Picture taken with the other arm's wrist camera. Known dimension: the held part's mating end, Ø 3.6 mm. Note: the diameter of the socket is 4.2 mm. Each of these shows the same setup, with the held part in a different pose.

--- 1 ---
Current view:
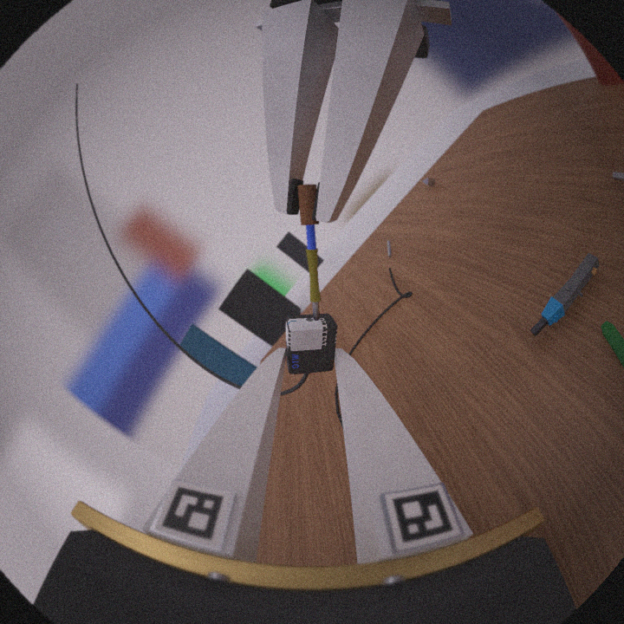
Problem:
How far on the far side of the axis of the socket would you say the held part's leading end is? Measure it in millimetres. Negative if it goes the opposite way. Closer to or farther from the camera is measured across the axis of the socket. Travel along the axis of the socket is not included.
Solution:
-0.7
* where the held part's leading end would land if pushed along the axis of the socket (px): [316, 320]

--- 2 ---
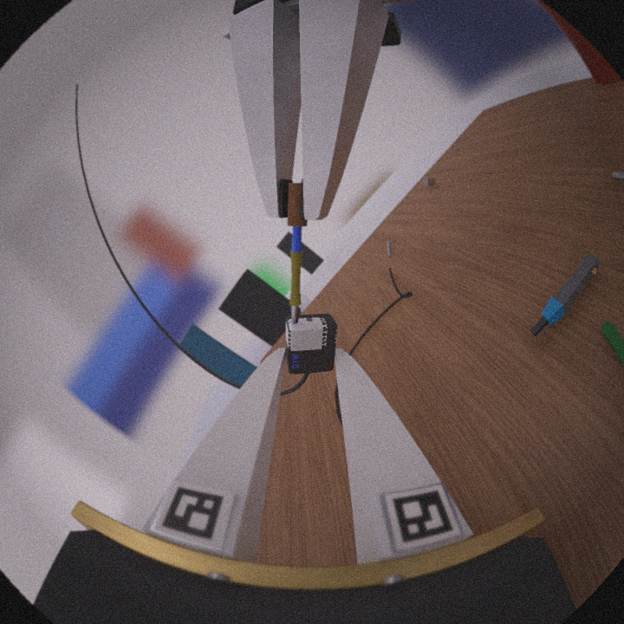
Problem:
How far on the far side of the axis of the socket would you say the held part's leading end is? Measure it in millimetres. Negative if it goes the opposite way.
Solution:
-4.4
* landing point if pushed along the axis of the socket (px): [294, 322]

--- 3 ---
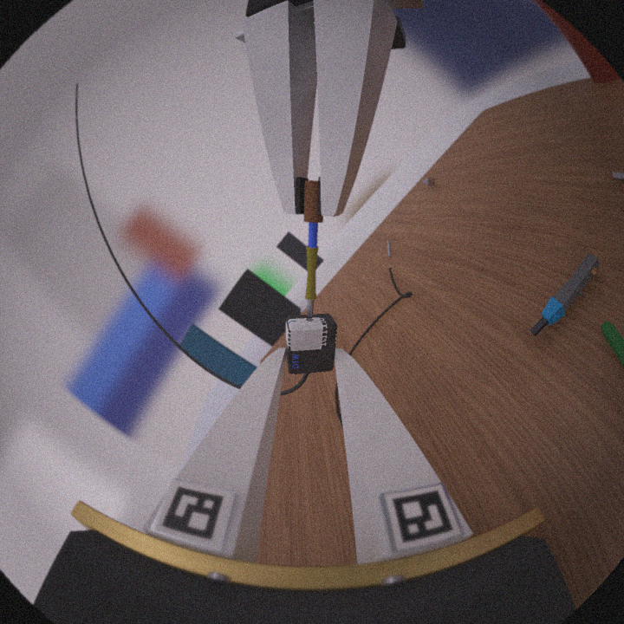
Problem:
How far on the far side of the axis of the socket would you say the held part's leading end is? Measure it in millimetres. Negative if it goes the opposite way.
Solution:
0.0
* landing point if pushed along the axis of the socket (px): [309, 319]
